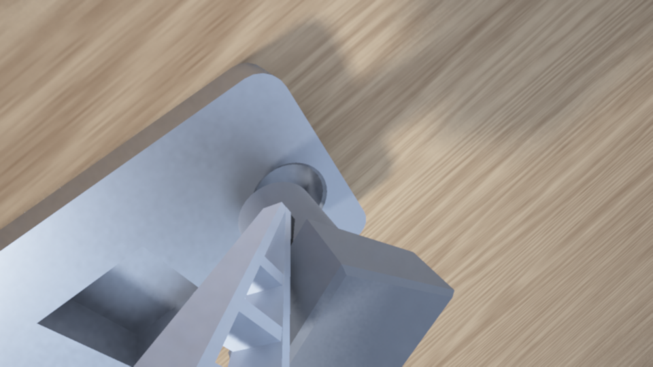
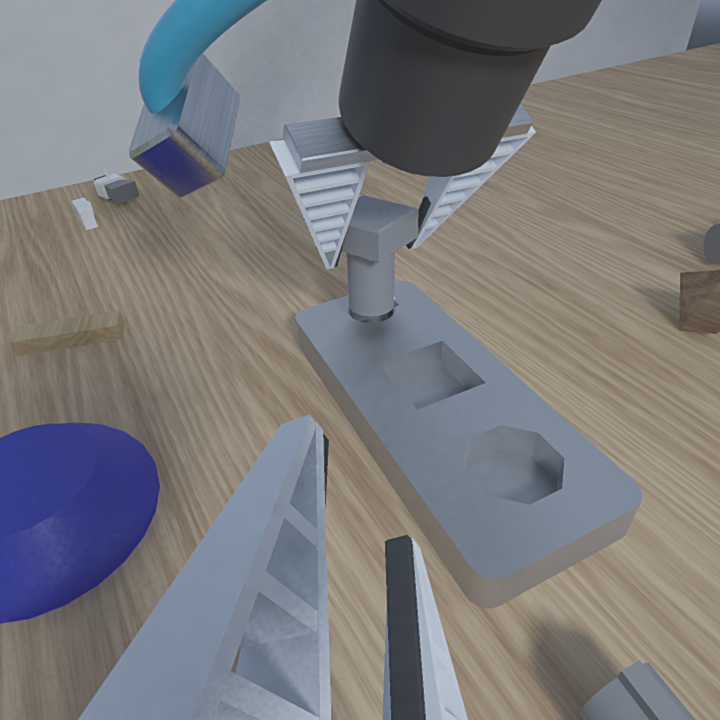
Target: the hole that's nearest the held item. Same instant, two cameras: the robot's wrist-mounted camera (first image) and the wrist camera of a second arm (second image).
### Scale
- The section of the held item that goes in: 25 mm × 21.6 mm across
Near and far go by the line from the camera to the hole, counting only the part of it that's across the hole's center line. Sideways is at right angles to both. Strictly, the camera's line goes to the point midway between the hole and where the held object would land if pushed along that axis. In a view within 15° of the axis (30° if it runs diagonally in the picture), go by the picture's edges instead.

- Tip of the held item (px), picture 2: x=371, y=304
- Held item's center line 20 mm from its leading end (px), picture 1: x=305, y=260
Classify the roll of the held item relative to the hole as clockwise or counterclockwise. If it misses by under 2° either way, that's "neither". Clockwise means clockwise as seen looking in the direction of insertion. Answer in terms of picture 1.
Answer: Counterclockwise
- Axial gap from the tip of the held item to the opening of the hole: 7.1 mm
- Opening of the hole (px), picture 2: x=371, y=309
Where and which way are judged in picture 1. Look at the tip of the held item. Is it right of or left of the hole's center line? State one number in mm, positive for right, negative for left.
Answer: -6.1
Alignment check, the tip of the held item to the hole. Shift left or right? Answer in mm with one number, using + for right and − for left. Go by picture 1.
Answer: 6.1
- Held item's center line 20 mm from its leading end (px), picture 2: x=370, y=266
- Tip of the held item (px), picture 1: x=277, y=216
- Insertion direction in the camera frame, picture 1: [-0.40, -0.43, 0.81]
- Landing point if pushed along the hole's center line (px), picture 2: x=371, y=316
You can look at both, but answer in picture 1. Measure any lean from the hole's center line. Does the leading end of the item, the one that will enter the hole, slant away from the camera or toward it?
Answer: toward
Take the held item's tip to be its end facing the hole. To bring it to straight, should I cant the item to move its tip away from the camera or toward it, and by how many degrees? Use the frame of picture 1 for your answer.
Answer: Tip away from the camera, 2°
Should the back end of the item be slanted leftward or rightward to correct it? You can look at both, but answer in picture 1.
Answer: It should be slanted leftward.
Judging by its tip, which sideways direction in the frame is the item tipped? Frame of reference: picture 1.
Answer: Left
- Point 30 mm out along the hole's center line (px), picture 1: x=331, y=260
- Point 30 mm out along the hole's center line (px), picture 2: x=369, y=254
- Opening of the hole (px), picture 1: x=290, y=198
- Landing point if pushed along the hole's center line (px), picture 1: x=270, y=204
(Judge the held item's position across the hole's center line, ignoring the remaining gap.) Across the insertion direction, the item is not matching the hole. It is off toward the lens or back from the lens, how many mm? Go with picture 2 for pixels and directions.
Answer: Toward the lens, 6.4 mm.
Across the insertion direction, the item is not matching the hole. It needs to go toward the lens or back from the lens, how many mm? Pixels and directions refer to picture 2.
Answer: Back from the lens, 6.4 mm.
